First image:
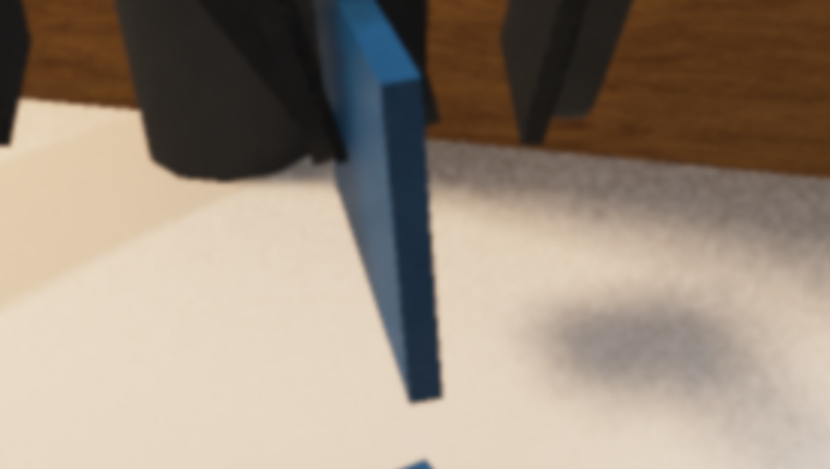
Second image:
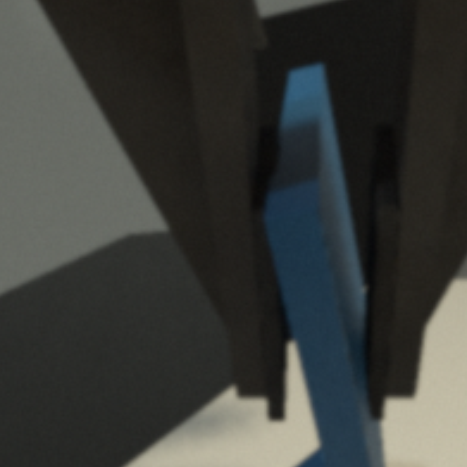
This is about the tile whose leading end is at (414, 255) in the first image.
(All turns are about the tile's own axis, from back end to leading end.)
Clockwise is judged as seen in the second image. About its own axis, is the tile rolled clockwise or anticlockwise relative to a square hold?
Anticlockwise
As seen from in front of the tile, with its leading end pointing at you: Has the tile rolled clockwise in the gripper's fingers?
Yes
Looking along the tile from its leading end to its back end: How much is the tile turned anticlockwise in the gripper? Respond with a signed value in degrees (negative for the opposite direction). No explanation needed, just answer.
-11
